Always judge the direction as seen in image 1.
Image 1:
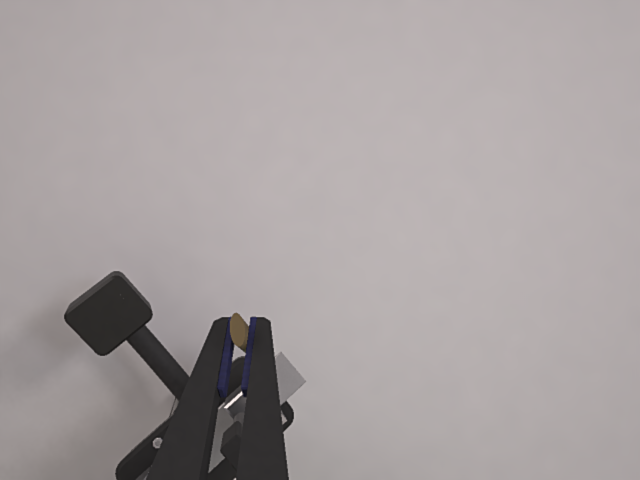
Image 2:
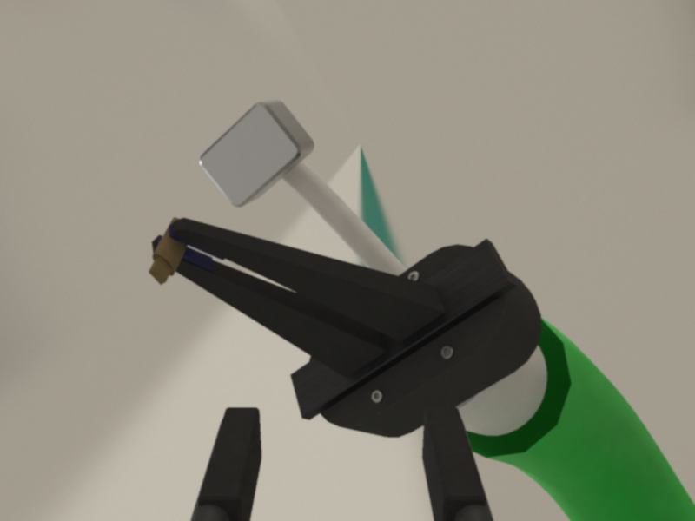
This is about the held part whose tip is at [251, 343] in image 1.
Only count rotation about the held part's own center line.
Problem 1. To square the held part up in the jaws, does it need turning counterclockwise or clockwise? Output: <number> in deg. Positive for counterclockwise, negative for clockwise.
-9
